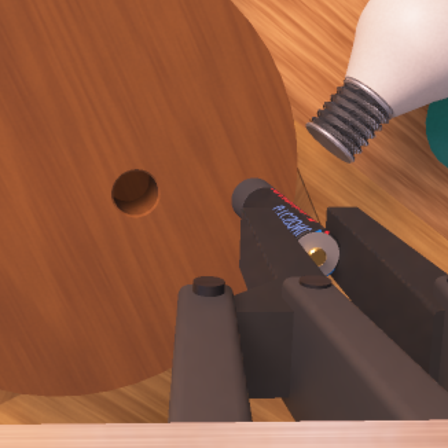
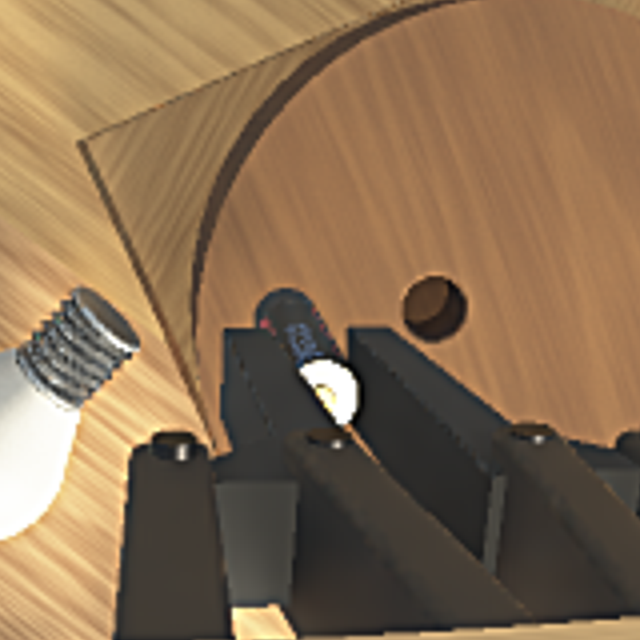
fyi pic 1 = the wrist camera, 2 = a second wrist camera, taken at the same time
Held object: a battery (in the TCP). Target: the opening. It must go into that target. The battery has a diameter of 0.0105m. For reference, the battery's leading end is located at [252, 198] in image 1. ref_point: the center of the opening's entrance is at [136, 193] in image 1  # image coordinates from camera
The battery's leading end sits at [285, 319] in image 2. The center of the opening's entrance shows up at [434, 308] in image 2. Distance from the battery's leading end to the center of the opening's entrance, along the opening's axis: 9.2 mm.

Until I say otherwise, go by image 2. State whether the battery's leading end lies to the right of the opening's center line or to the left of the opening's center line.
left
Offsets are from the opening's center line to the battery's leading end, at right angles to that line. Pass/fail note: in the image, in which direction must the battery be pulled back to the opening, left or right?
Right
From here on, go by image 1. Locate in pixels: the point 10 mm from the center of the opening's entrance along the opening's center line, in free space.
[142, 203]
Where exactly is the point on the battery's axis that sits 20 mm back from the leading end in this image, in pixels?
[277, 221]
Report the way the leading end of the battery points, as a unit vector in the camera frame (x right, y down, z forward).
[-0.11, -0.26, 0.96]
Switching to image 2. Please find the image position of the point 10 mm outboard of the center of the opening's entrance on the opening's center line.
[447, 322]
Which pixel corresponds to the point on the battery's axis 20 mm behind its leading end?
[299, 350]
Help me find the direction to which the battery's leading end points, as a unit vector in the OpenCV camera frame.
[0.09, -0.24, 0.97]
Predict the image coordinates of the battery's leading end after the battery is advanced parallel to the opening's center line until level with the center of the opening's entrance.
[279, 306]
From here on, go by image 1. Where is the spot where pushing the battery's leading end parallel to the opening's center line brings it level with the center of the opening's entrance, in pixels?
[242, 189]
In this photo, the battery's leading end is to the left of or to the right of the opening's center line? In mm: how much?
26.7 mm right
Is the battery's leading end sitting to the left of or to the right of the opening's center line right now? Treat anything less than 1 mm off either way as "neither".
right
